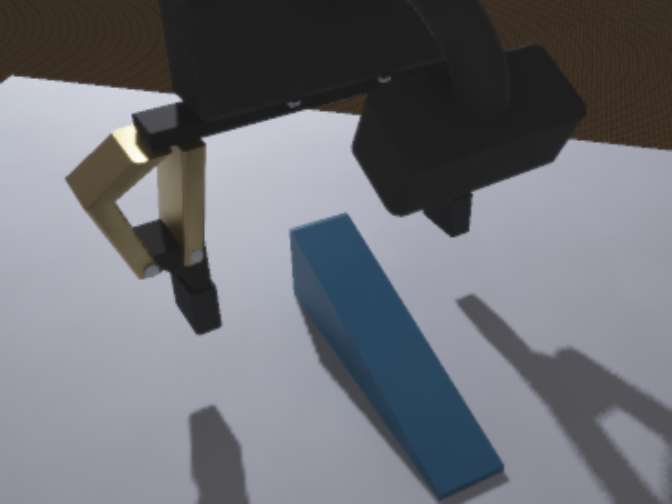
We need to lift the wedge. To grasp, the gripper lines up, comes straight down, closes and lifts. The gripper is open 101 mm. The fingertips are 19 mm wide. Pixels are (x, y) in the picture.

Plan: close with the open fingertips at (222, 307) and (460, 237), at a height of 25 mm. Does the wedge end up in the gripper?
Yes.
